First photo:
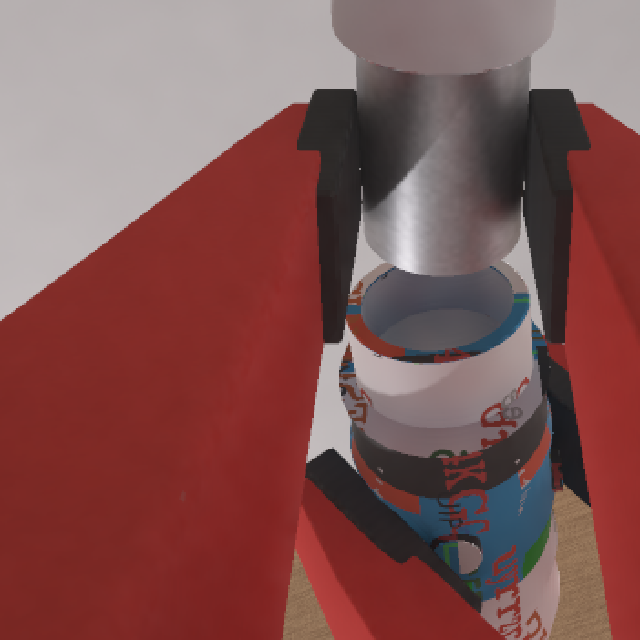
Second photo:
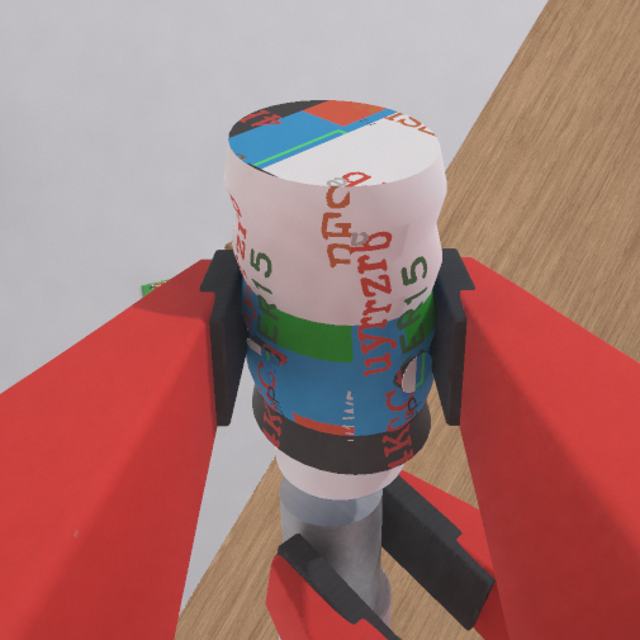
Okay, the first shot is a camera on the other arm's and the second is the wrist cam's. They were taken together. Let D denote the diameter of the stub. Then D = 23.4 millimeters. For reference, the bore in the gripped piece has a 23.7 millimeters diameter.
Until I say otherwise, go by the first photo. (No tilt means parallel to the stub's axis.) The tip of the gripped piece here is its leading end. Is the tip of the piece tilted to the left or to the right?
The tip is tilted to the left.

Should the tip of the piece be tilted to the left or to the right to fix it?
The tip should be tilted to the right.

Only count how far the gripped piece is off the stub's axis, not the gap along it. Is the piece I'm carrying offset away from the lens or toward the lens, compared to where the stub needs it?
It's offset toward the lens.

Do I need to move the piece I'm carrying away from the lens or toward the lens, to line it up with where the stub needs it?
I need to move it away from the lens.

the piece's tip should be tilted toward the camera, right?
yes

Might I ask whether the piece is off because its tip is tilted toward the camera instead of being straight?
No
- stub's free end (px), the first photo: (442, 224)
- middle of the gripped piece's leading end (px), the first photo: (437, 300)
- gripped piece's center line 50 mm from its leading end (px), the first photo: (461, 523)
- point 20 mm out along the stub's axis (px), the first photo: (441, 323)
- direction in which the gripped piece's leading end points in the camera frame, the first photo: [-0.09, -0.85, -0.52]
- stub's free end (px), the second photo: (330, 488)
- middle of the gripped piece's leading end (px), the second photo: (340, 449)
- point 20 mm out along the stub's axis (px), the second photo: (329, 417)
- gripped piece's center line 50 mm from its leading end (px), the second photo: (335, 254)
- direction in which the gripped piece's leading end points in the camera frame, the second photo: [0.04, 0.81, 0.58]
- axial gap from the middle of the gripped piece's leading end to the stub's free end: 13 mm
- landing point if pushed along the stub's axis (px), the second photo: (341, 492)
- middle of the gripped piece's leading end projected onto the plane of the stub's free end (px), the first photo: (437, 236)

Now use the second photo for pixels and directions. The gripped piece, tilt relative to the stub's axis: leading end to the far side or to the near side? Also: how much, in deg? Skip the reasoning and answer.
far side, 7°
